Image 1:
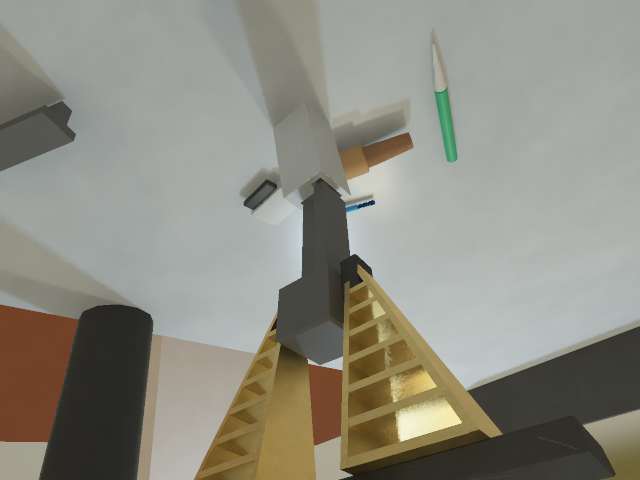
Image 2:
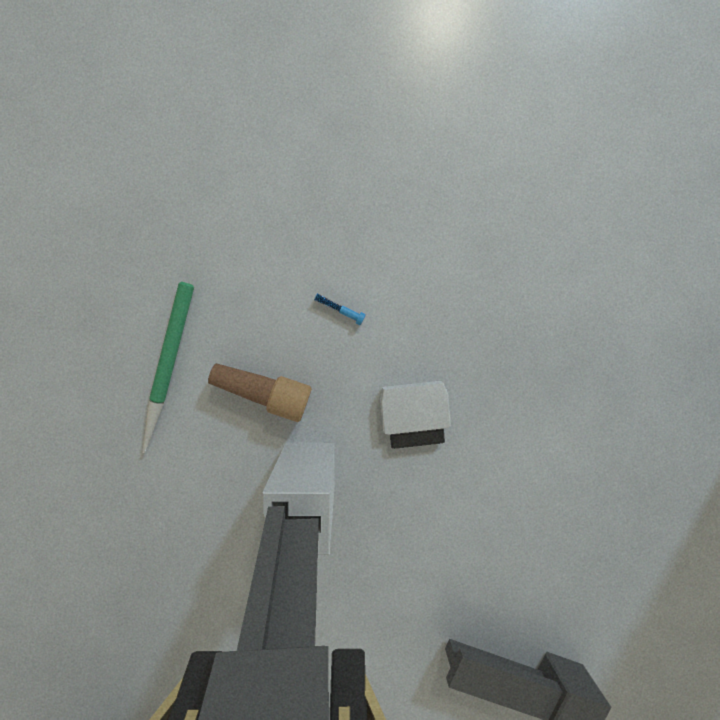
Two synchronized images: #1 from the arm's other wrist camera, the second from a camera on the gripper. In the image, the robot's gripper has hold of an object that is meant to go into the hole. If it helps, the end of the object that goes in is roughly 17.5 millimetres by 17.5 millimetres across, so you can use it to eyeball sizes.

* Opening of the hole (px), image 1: (317, 196)
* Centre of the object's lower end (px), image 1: (320, 200)
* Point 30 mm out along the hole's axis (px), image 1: (328, 243)
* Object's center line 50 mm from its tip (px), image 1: (322, 281)
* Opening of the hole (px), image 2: (296, 524)
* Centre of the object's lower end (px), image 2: (293, 526)
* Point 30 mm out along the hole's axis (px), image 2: (283, 577)
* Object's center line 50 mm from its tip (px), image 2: (277, 666)
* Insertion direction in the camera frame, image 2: [-0.03, -0.12, 0.99]
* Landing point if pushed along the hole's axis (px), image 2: (294, 522)
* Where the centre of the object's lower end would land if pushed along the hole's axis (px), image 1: (319, 196)

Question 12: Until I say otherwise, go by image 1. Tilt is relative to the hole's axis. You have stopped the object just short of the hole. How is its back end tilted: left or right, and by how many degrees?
Left, 7°

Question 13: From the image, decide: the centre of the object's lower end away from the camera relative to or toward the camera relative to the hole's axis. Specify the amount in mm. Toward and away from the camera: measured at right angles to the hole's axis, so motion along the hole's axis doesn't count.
Away, 0.4 mm

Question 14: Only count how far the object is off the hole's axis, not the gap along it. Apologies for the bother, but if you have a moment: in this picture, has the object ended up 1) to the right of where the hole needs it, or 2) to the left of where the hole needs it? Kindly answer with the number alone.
1

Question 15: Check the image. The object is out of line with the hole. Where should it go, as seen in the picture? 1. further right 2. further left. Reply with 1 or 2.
2

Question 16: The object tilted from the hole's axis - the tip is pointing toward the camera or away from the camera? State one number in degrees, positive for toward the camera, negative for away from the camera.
-7
